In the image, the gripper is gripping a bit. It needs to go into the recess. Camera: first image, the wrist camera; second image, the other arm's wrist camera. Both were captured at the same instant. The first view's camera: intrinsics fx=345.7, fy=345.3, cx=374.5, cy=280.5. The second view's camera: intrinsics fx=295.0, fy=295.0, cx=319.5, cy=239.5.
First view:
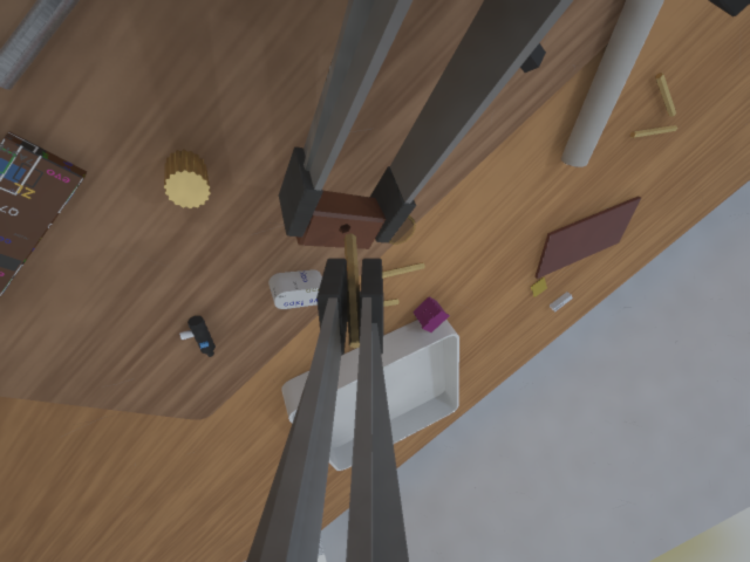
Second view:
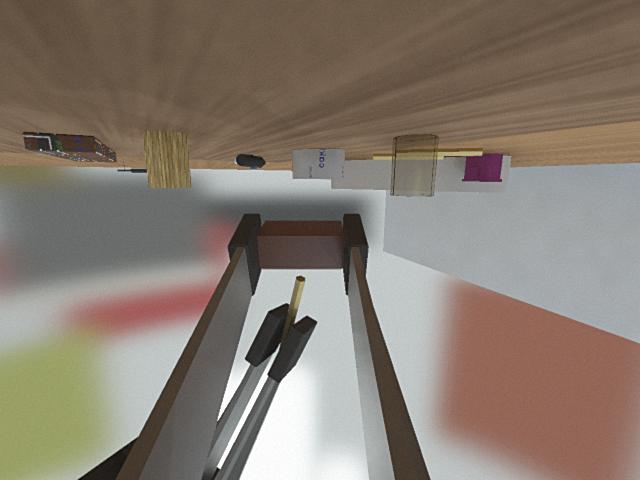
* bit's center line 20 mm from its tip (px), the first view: (352, 274)
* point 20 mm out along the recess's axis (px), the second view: (302, 301)
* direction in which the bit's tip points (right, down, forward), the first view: [-0.09, -0.80, 0.59]
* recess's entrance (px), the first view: (344, 228)
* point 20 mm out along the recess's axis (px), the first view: (358, 263)
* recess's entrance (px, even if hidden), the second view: (301, 263)
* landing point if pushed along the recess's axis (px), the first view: (345, 226)
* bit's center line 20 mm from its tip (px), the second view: (292, 311)
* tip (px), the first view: (350, 236)
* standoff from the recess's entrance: 6.6 mm

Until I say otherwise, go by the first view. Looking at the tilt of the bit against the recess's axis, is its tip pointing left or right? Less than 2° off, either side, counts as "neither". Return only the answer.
right
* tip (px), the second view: (301, 278)

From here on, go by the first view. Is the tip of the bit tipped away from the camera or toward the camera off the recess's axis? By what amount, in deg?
away, 4.2°

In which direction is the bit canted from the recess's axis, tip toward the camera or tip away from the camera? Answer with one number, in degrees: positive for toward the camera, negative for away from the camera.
-4.2
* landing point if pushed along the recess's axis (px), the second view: (300, 265)

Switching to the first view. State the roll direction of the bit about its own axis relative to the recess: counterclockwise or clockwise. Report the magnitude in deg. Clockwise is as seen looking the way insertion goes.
Unclear from this view: probably between 5.0° clockwise and 24.0° counterclockwise. I'd look again from closer, or from another side.

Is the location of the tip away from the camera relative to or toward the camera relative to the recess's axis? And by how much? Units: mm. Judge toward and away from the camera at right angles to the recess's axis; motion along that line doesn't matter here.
toward, 1.3 mm

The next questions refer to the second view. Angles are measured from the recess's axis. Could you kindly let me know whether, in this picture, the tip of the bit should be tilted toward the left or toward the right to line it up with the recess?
The tip should be tilted toward the left.

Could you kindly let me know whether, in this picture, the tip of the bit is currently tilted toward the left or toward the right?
The tip is tilted toward the right.
